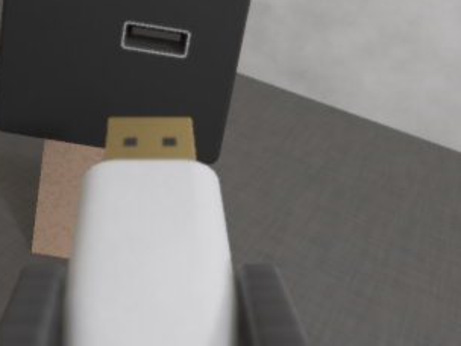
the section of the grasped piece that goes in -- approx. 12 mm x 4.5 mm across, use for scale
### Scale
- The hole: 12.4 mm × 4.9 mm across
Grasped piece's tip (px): (149, 129)
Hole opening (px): (155, 39)
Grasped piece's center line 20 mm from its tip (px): (150, 237)
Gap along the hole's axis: 31.7 mm
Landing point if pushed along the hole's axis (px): (158, 52)
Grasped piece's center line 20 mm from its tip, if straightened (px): (140, 214)
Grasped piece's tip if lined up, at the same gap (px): (146, 112)
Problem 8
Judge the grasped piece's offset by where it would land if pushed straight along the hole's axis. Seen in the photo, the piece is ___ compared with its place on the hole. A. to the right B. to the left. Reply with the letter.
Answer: A
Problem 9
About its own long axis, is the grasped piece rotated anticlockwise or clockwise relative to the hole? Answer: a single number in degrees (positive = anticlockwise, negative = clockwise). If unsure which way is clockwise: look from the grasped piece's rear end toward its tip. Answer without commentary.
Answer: +8
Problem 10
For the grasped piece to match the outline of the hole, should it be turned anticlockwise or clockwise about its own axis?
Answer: Clockwise
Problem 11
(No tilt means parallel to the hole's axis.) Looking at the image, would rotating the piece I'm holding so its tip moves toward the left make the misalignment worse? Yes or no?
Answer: Yes
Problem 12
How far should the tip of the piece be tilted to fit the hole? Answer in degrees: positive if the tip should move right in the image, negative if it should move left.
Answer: +4°
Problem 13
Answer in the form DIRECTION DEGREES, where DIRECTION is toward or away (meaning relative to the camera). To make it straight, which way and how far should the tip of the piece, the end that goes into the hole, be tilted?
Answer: away 9
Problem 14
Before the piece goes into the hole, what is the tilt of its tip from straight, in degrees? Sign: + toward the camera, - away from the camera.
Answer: +9°
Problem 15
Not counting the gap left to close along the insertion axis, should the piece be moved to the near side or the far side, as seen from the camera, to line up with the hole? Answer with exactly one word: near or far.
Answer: near
